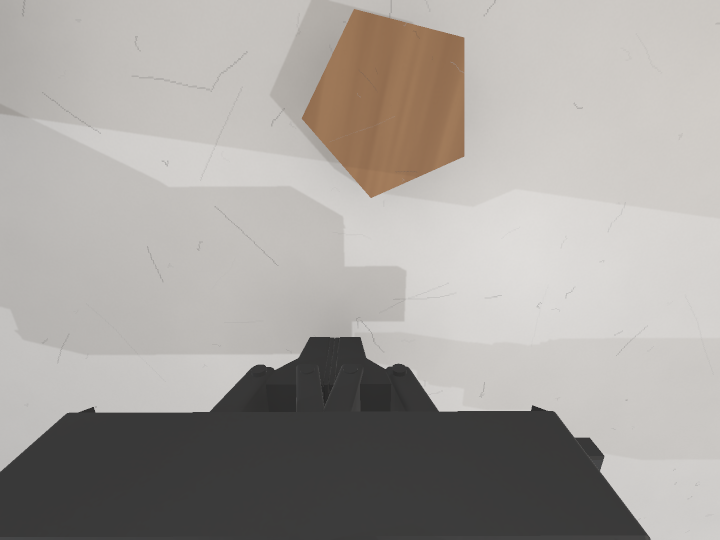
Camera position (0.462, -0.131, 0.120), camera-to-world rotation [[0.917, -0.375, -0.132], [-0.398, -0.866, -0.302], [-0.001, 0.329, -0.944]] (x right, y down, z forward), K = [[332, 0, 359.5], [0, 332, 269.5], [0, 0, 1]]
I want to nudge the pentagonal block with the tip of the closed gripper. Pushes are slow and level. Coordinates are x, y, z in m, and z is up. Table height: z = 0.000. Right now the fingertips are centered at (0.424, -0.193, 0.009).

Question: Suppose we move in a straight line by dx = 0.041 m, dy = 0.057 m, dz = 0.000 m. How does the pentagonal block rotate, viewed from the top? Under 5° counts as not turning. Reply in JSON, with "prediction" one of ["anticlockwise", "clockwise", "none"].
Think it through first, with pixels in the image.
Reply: The push goes from (335, 351) to (377, 165).
In the image, it goes mostly up.
The center of mass is at (388, 112).
The push's line passes through the center of mass.
Pushing up, through the center of mass, slides it with almost no turn.
Answer: {"prediction": "none"}

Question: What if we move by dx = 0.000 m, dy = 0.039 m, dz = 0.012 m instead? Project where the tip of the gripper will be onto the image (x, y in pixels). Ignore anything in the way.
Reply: (281, 277)

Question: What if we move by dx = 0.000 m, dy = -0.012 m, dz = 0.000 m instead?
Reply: (348, 375)
